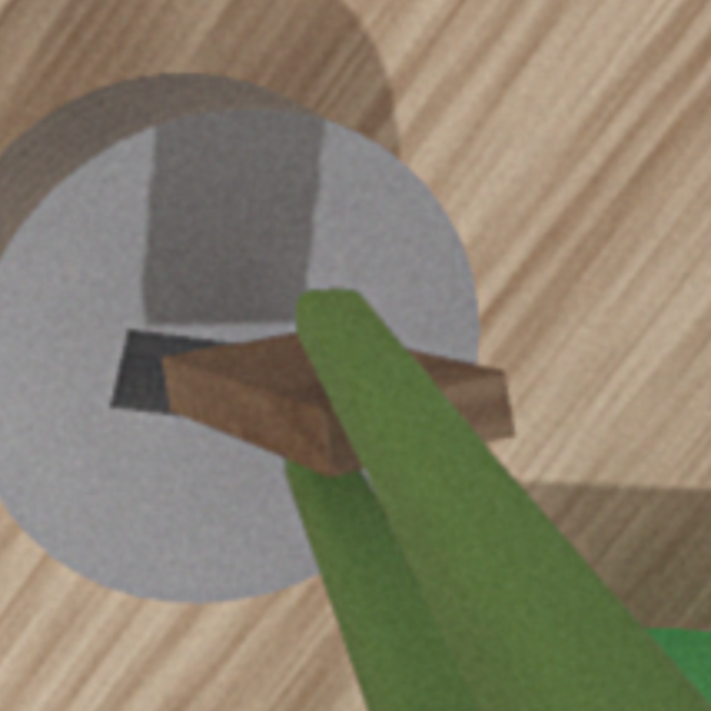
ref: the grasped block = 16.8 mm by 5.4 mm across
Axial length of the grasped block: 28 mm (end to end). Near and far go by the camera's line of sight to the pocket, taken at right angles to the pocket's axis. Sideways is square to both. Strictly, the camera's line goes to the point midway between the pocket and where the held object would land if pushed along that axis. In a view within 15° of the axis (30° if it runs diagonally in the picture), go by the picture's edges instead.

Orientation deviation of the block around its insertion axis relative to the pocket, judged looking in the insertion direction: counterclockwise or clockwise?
counterclockwise

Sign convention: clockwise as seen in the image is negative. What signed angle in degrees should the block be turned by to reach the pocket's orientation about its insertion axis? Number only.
-16

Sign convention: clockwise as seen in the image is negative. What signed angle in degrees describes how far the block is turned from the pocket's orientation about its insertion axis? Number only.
16

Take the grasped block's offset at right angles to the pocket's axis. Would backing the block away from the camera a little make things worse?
No

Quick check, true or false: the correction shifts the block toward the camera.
False

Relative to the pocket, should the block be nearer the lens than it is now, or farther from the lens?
Farther

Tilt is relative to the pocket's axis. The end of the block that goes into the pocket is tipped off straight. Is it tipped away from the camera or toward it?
away

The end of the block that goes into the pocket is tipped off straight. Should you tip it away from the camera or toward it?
toward

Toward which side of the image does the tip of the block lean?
Left

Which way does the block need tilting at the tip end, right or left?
Right

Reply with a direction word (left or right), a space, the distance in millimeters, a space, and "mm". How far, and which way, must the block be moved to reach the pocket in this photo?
left 3.1 mm

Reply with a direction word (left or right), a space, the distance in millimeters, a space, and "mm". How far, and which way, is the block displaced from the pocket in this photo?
right 3.1 mm
